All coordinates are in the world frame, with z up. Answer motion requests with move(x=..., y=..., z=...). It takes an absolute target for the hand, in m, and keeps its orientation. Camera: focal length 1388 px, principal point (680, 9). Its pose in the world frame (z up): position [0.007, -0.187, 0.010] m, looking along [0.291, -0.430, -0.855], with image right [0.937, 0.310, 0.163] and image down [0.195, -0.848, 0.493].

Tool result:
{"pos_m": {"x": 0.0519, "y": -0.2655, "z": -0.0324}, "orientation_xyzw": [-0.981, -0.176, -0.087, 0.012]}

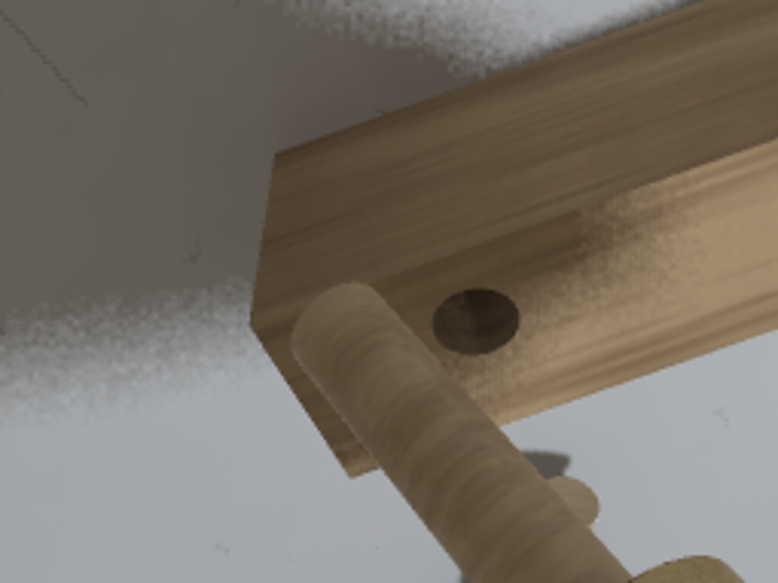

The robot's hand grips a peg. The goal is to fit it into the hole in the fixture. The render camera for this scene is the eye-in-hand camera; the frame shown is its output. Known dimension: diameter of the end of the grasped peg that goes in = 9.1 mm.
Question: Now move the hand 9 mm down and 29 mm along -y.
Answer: move(x=0.0519, y=-0.2945, z=-0.0414)
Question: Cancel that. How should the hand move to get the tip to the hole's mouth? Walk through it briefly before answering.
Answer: Now at {"x": 0.0519, "y": -0.2655, "z": -0.0324}
Move by {"x": 0.0164, "y": -0.0116, "z": -0.0164}
x: 0.0519 + 0.0164 = 0.0683
y: -0.2655 - 0.0116 = -0.2771
z: -0.0324 - 0.0164 = -0.0488
=> move(x=0.0683, y=-0.2771, z=-0.0488)
